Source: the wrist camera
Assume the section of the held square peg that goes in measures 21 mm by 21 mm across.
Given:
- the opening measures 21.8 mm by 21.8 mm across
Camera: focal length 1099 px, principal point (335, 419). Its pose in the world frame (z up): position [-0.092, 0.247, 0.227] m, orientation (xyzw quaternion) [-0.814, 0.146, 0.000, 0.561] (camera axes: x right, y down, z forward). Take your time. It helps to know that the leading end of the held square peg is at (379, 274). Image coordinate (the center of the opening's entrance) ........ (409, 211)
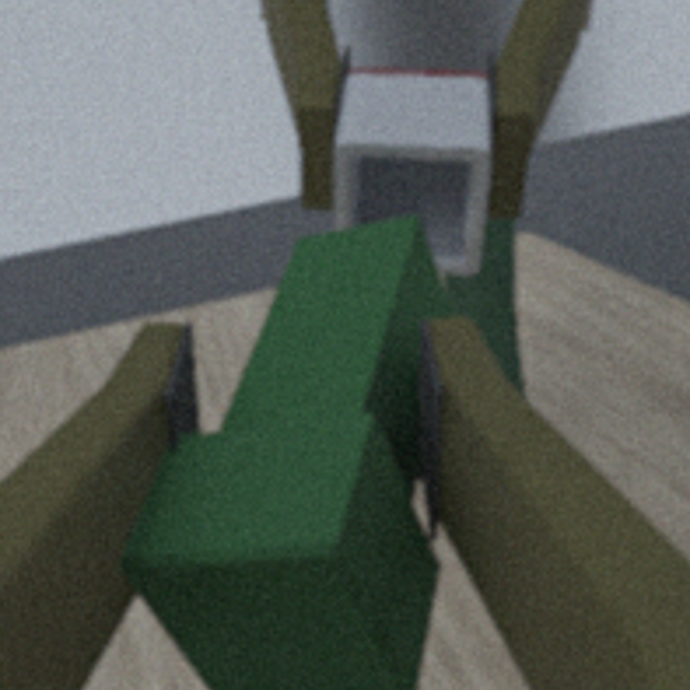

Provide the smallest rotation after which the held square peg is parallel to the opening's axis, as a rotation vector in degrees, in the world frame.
[1, -3, 7]

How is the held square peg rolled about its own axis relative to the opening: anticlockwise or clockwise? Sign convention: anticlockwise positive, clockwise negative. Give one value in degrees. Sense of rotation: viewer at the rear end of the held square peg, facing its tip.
20

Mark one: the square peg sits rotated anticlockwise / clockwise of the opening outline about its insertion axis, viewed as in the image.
anticlockwise

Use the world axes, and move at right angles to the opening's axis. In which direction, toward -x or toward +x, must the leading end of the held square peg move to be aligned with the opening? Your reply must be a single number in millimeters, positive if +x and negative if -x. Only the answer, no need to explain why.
4

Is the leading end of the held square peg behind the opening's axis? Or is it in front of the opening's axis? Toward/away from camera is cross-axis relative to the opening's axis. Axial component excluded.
in front

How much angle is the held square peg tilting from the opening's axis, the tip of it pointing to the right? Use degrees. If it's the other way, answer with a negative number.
8

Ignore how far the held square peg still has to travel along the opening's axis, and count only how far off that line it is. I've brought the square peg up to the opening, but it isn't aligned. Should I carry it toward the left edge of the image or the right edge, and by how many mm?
The right edge, 4 mm

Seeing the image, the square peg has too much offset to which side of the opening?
The left

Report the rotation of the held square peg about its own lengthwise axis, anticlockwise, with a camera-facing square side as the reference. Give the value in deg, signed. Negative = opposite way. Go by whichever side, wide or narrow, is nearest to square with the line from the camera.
33

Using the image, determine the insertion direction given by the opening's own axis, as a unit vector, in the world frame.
[0.37, 0.85, 0.37]

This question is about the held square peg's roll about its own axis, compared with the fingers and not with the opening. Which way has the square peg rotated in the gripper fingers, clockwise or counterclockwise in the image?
Counterclockwise

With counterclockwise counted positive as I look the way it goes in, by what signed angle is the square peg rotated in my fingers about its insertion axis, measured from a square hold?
20°

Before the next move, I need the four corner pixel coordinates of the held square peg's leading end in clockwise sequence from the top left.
(307, 238), (415, 217), (448, 310), (346, 326)

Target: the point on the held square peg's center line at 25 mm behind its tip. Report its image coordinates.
(348, 373)

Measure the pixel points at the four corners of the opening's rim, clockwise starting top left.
(350, 157), (474, 162), (464, 262), (350, 257)

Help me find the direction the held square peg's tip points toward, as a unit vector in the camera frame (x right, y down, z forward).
[0.22, -0.69, 0.69]

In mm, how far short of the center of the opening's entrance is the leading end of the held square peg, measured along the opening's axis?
23 mm

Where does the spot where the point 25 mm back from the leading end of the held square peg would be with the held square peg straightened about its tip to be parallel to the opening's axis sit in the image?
(369, 376)

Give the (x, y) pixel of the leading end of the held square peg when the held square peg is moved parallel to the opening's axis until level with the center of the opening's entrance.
(386, 196)
